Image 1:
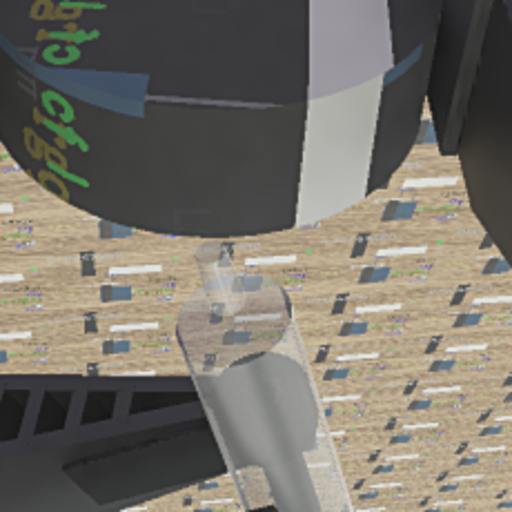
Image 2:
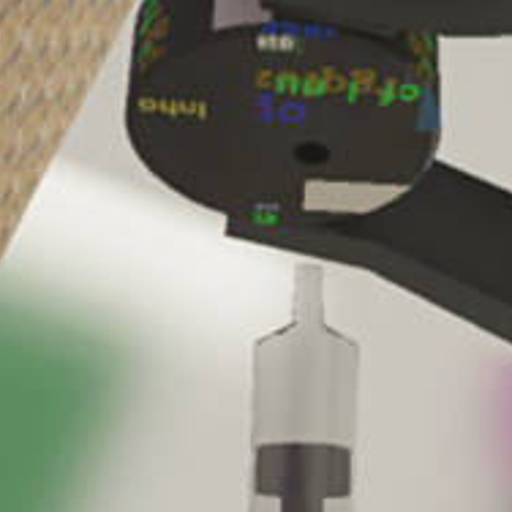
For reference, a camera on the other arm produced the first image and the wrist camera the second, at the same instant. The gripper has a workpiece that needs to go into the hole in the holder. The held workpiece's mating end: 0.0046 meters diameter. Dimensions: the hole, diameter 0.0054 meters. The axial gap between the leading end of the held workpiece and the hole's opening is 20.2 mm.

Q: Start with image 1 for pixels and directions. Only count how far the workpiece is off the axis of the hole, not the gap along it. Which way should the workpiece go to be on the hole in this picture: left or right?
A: right
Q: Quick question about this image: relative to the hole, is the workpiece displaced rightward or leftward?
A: It's displaced leftward.
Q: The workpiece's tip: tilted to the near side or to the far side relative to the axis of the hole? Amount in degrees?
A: 1.1 degrees to the far side
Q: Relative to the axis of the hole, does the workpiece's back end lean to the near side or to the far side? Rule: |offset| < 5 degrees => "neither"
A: neither
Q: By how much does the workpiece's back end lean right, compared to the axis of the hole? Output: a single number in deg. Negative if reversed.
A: 16.0
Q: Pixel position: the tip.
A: [210, 252]
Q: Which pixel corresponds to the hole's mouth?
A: [231, 116]
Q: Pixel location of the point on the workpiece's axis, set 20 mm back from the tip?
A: [249, 366]
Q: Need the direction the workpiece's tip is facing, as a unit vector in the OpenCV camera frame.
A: [-0.24, -0.81, -0.54]
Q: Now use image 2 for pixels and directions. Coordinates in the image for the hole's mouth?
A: [311, 153]
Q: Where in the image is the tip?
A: [308, 266]
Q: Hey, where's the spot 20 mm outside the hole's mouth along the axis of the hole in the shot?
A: [308, 271]
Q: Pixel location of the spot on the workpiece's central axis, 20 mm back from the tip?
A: [304, 410]
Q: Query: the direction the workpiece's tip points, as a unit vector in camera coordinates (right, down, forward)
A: [0.02, -0.98, 0.18]
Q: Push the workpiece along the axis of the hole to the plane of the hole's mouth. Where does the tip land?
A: [312, 147]
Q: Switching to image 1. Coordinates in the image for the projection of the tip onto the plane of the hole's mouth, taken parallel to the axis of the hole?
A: [216, 115]
